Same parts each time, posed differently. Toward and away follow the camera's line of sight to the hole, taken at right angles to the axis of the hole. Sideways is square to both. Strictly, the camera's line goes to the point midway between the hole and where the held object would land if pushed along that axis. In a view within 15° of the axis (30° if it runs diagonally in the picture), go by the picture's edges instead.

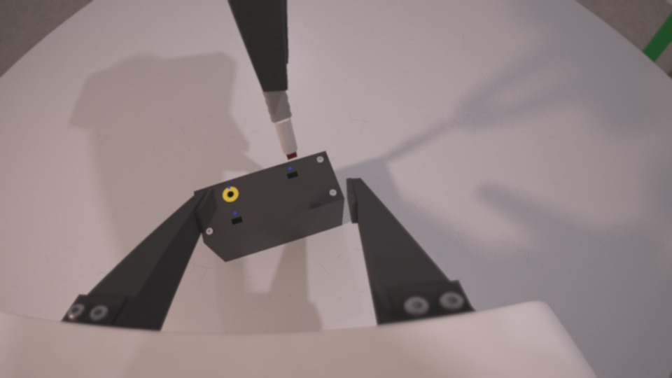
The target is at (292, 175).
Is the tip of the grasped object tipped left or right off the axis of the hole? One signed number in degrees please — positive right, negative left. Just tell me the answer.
3
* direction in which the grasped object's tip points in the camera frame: [0.03, 0.44, 0.90]

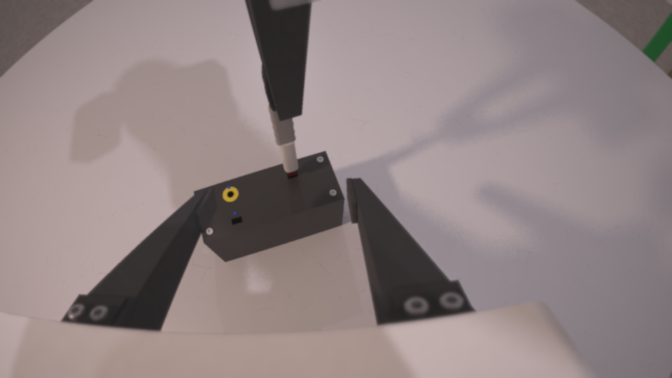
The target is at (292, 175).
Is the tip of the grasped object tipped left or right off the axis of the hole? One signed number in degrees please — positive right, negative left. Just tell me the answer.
0
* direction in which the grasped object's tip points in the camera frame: [-0.02, 0.43, 0.90]

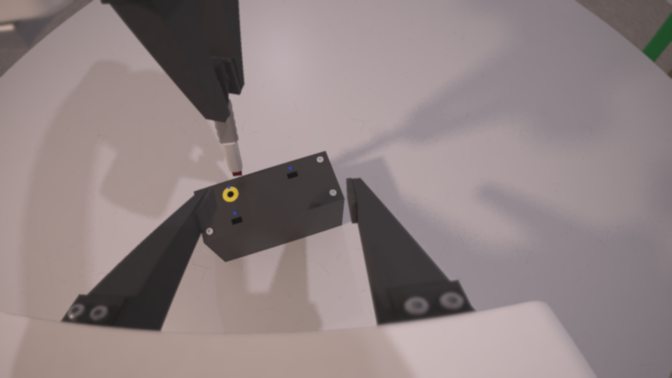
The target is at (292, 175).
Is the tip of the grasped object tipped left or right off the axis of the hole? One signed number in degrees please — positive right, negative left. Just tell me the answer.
-6
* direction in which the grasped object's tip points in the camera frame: [-0.12, 0.45, 0.88]

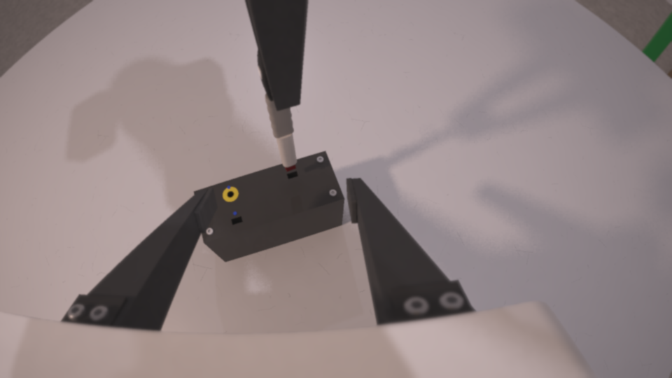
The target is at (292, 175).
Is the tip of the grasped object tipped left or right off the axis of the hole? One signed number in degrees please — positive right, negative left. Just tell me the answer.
0
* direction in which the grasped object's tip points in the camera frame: [-0.02, 0.43, 0.90]
